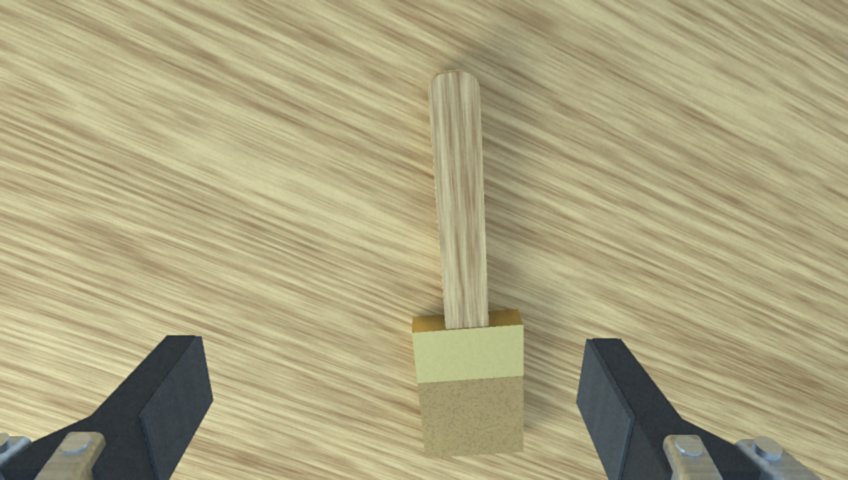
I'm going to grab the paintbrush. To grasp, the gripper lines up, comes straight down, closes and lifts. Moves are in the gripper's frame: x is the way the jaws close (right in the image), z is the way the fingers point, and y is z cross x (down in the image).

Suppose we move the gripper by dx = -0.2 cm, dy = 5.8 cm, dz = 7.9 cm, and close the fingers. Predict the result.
A finger hits the paintbrush on the way in.

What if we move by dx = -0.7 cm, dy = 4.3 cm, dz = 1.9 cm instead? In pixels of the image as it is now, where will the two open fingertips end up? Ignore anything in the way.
[227, 438] and [526, 439]

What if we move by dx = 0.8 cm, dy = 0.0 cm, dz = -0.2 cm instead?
[235, 374] and [612, 376]

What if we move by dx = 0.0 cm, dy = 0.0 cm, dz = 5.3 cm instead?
[264, 279] and [538, 281]

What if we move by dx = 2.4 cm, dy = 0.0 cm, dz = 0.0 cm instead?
[295, 369] and [666, 371]
